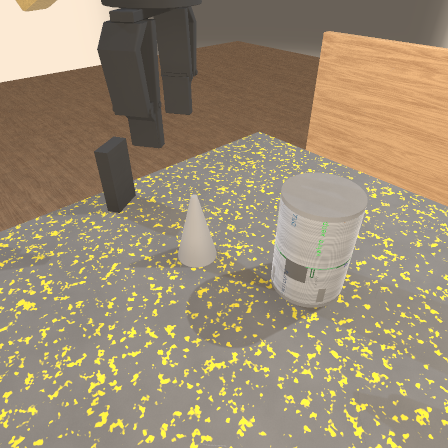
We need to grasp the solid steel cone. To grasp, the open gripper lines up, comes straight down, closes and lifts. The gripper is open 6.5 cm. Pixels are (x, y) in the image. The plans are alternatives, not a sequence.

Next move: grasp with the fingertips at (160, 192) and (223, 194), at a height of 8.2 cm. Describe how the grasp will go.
The fingers miss it, and close on air.

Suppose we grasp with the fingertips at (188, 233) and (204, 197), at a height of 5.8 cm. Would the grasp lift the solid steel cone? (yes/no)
yes

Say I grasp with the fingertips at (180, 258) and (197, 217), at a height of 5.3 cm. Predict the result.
A finger hits the solid steel cone on the way in.

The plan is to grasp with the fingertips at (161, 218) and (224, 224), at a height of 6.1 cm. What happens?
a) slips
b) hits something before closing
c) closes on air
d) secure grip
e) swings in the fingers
a

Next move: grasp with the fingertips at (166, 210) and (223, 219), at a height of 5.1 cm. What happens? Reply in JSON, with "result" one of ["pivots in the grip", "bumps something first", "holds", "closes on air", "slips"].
{"result": "holds"}

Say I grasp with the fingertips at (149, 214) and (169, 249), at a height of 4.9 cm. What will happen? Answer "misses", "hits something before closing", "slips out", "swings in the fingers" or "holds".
misses
